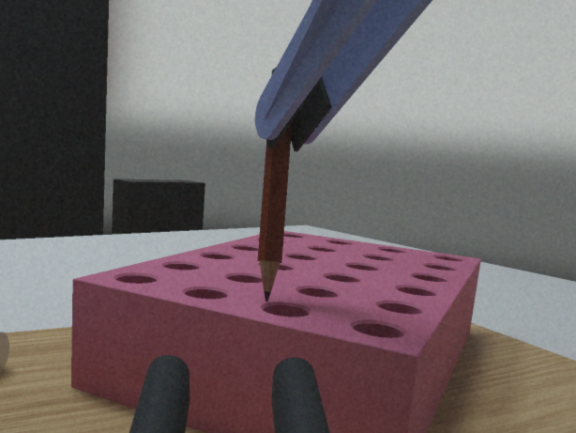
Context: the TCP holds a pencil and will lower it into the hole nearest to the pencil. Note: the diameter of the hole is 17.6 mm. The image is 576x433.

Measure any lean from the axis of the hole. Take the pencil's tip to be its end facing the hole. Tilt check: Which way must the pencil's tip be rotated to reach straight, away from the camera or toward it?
The tip must be rotated 14.8° away from the camera.
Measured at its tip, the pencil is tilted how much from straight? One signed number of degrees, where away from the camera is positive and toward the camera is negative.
-14.8°
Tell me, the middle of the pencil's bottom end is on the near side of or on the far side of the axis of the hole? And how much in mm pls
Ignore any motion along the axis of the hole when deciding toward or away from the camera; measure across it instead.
far side, 6.1 mm
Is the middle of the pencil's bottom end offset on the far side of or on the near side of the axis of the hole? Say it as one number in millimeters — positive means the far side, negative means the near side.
6.1
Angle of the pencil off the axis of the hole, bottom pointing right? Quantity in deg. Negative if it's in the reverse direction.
0.8
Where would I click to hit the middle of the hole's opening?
(286, 309)
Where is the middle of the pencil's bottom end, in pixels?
(266, 301)
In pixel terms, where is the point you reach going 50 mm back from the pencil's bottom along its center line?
(276, 175)
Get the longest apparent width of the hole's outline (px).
46 px
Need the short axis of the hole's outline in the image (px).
13 px
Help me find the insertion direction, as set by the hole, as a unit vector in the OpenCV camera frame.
[-0.07, 0.98, 0.19]
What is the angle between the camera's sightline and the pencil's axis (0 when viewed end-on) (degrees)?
89.4°
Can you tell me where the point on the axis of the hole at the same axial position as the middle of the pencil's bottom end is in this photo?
(286, 307)
